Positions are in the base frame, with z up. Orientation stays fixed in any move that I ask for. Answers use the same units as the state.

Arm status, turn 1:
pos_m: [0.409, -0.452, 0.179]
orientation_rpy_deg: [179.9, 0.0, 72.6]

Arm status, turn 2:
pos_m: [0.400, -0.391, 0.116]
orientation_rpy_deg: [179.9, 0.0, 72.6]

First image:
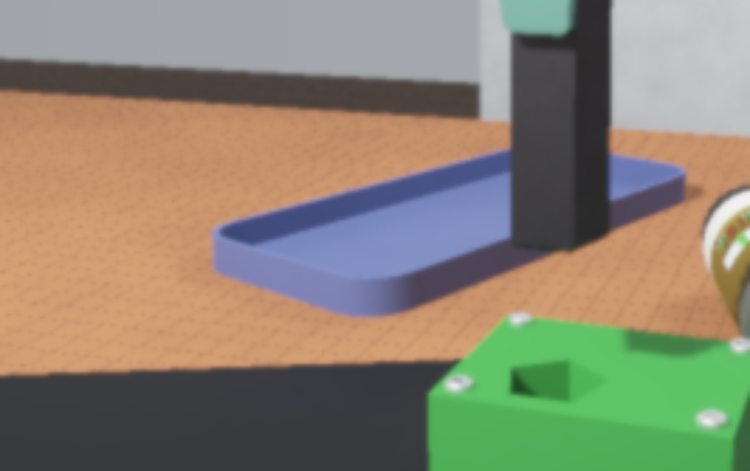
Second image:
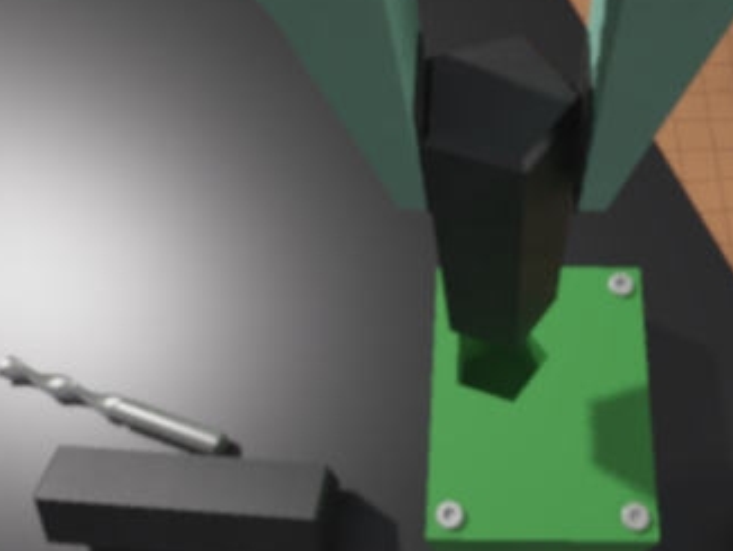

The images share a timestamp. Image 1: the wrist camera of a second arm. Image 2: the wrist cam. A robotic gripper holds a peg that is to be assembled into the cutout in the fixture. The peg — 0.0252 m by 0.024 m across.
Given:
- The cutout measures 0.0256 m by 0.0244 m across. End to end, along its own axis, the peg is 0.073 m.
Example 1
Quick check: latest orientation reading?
[179.9, 0.0, 72.6]
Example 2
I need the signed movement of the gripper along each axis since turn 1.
[-0.009, 0.061, -0.063]
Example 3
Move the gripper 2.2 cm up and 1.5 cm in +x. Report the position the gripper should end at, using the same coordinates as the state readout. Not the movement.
[0.415, -0.391, 0.138]
